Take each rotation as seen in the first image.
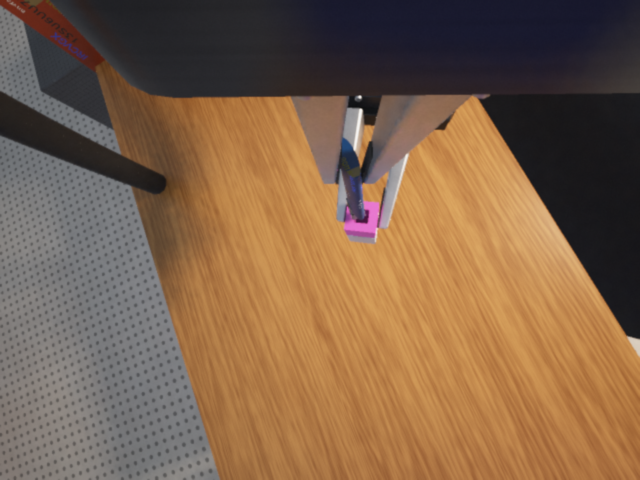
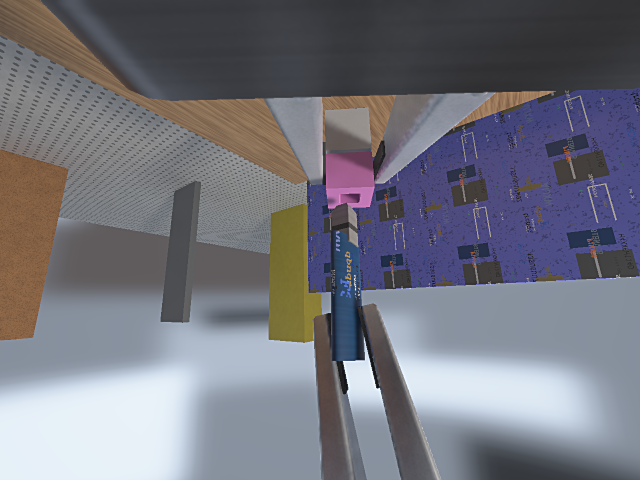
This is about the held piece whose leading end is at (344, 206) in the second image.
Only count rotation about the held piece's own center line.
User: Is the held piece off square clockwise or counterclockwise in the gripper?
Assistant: Counterclockwise
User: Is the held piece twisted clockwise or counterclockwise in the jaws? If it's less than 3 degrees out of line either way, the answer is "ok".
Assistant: Counterclockwise
